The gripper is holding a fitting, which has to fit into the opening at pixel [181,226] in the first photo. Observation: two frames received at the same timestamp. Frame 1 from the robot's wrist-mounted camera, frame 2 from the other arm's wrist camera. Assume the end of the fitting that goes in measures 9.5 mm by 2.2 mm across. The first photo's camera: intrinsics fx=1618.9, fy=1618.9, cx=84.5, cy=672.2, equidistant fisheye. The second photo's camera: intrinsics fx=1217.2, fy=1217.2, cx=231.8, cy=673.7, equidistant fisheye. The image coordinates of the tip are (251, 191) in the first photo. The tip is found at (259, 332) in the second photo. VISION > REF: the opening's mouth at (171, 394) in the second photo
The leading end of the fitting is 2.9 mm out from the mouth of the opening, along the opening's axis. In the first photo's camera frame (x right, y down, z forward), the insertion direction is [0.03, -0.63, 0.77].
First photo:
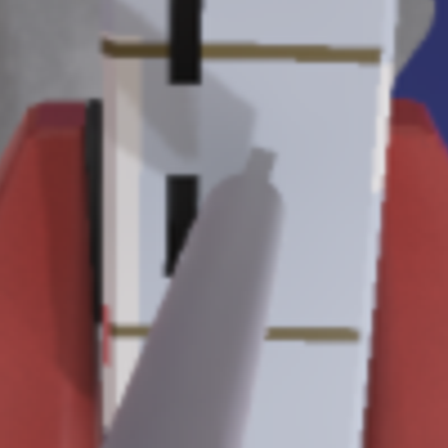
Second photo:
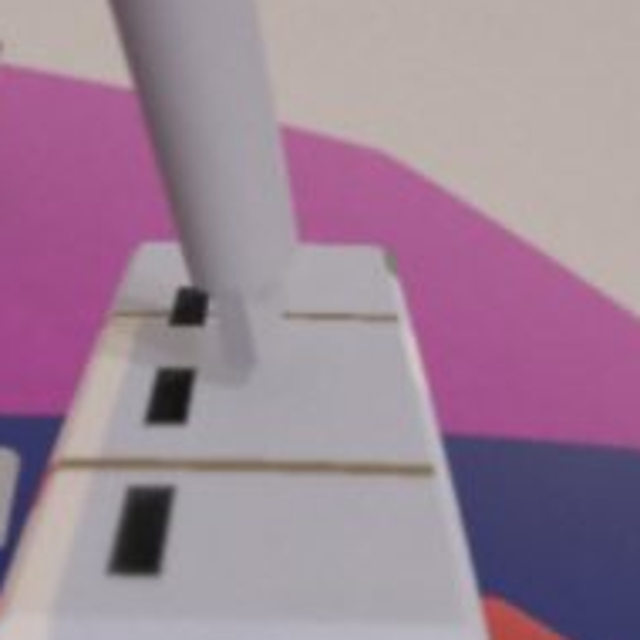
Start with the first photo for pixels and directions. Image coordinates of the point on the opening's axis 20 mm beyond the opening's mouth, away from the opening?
(186, 326)

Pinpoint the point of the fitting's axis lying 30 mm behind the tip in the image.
(191, 389)

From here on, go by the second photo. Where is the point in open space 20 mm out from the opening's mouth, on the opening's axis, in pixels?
(165, 106)

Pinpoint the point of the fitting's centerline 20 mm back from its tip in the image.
(199, 65)

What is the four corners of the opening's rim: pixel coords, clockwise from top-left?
(156, 366), (197, 367), (187, 426), (141, 425)

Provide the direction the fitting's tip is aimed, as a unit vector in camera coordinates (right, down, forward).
[0.20, 0.71, 0.67]

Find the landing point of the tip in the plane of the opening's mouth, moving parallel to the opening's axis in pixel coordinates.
(259, 370)

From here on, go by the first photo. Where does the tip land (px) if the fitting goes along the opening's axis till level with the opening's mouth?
(249, 179)

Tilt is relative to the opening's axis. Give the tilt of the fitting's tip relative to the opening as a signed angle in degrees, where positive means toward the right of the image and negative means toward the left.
+12.1°

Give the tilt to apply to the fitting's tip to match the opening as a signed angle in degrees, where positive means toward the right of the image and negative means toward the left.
-12.1°

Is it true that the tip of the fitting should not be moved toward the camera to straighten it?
Yes

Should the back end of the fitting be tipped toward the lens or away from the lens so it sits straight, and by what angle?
Toward the lens, 5.8°

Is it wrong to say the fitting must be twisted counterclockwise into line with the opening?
No

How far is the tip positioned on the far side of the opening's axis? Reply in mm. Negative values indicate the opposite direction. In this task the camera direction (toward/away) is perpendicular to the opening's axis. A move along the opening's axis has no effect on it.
-3.9

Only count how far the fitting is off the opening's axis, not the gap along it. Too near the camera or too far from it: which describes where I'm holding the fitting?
Too near the camera.
